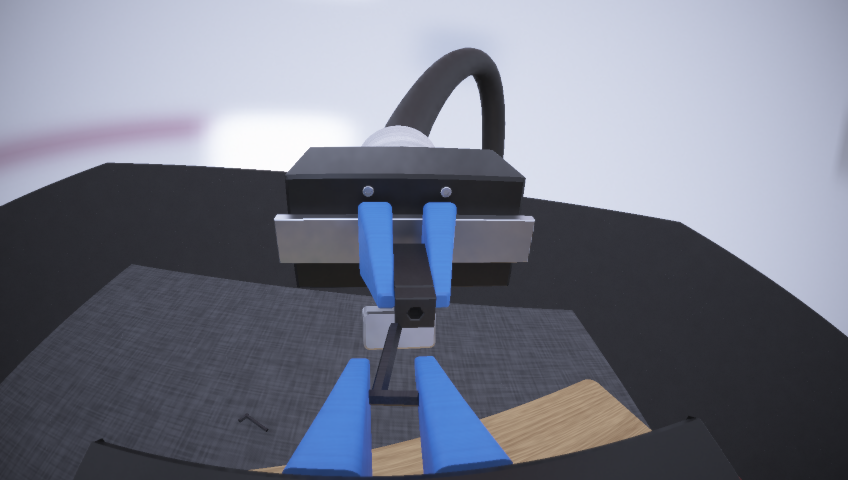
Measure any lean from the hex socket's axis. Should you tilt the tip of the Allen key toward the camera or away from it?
toward
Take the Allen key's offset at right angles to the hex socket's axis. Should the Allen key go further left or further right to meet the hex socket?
right
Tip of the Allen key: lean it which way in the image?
Left
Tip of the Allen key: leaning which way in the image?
Right
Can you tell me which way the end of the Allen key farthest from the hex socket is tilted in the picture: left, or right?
Left
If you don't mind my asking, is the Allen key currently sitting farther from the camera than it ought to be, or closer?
farther
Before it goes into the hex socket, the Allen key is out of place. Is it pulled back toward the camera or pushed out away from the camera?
Pushed out
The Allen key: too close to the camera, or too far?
Too far
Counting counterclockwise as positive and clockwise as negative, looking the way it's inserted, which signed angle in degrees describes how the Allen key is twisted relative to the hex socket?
8.6°
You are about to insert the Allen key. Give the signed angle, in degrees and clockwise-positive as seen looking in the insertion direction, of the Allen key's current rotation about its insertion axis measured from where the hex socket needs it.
-8.6°
